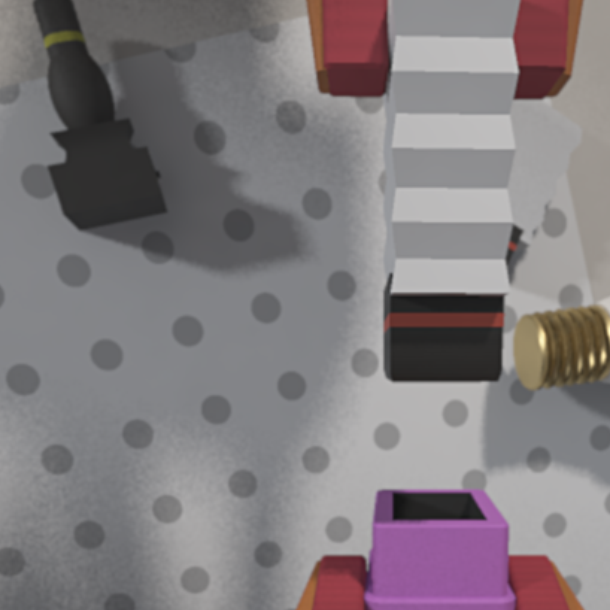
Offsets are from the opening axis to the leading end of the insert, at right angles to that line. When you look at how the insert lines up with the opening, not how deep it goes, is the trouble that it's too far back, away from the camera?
No
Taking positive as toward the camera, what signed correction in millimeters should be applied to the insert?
-18.7 mm
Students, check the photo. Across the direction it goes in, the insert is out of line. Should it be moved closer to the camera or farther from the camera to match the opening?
Farther
